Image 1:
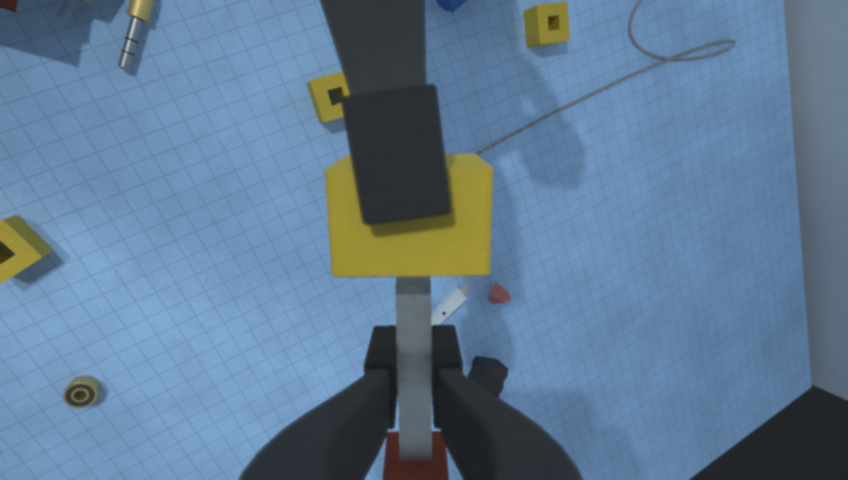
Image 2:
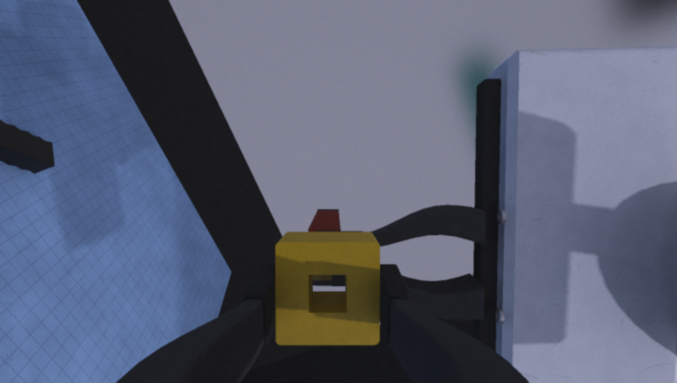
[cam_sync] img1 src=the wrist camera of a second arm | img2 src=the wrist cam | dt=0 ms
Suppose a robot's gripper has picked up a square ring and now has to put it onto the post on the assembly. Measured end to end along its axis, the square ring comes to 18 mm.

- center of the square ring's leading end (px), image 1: (411, 253)
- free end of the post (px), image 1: (413, 279)
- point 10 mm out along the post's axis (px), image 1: (412, 232)
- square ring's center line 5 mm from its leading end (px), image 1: (411, 228)
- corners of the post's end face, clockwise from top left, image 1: (396, 274), (430, 273), (431, 285), (395, 286)
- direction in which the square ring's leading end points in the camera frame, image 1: [0.01, 0.96, 0.27]
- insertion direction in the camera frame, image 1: [0.01, 0.96, 0.27]
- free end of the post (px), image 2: (320, 269)
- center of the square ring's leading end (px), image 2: (328, 275)
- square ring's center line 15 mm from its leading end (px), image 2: (327, 290)
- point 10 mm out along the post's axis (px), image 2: (319, 277)
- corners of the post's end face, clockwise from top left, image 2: (309, 258), (331, 258), (331, 280), (309, 280)
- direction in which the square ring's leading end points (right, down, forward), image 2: [-0.01, -0.04, 1.00]
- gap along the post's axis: 6.5 mm
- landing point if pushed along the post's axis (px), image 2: (329, 270)
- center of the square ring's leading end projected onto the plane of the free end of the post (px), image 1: (412, 284)

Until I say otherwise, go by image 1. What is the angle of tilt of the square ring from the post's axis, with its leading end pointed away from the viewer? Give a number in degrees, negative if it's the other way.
0

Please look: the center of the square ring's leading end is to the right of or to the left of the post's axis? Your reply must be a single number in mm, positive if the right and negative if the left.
-0.2

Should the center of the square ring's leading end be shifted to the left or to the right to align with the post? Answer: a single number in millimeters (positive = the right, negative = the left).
+0.2

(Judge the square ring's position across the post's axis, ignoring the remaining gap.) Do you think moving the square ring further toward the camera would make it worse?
Yes

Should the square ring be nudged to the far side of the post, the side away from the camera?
Yes

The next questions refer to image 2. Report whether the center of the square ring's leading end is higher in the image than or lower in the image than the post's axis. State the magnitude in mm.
lower, 0.2 mm
